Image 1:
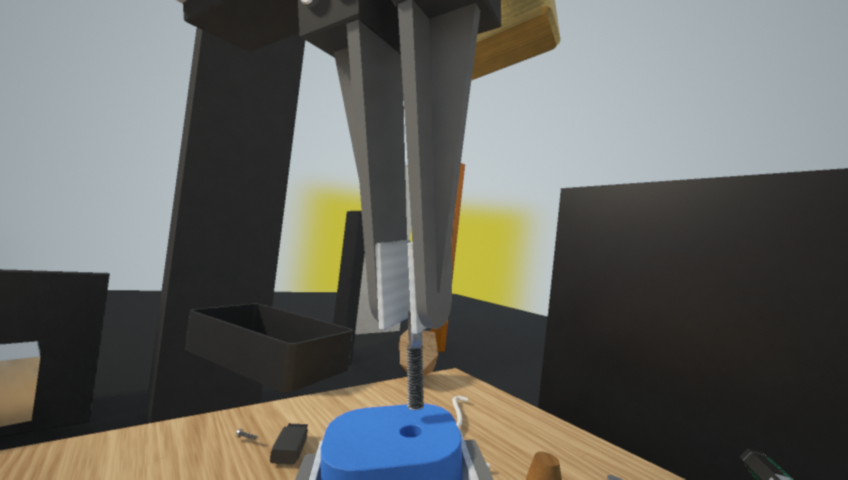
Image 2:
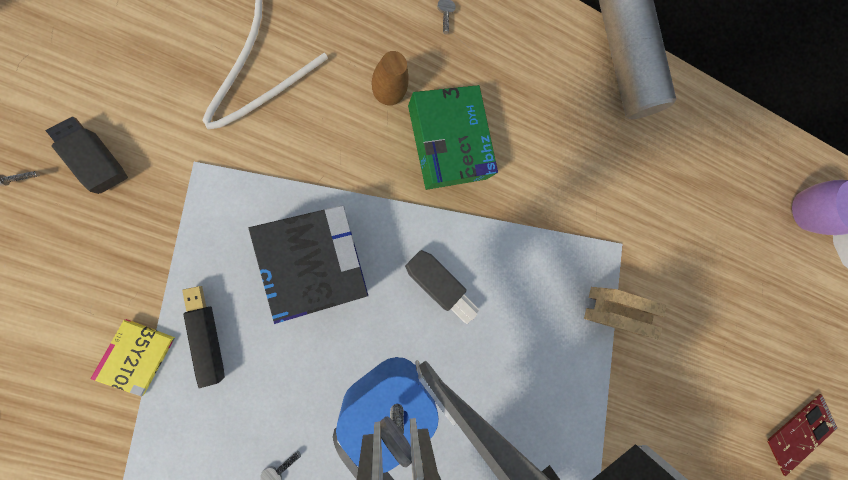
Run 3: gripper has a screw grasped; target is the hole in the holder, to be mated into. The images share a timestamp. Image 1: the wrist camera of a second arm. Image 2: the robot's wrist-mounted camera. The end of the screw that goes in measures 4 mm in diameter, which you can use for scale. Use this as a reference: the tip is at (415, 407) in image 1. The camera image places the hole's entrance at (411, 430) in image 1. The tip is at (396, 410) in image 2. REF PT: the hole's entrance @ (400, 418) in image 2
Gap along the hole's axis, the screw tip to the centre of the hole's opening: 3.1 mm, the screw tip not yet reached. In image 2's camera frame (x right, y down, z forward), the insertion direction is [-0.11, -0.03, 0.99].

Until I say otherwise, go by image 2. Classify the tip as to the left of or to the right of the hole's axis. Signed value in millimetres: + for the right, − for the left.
-0.9
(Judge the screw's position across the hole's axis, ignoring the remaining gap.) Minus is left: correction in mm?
0.9 mm
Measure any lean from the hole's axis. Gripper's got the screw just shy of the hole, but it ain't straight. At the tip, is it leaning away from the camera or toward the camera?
Away
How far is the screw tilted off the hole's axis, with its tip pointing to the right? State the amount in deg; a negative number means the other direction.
2
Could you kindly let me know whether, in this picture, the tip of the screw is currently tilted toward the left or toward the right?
The tip is tilted toward the right.
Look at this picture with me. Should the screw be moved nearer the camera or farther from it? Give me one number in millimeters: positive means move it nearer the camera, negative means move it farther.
-4.2 mm
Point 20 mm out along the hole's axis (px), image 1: (408, 340)
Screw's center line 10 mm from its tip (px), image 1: (415, 363)
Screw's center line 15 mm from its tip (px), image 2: (396, 435)
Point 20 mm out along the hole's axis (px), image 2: (403, 461)
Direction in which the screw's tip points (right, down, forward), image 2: [-0.06, 0.07, 1.00]
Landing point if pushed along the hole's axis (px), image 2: (396, 404)
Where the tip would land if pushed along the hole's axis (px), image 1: (416, 420)
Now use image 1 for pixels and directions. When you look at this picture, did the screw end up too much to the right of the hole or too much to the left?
right
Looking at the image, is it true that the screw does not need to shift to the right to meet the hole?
Yes
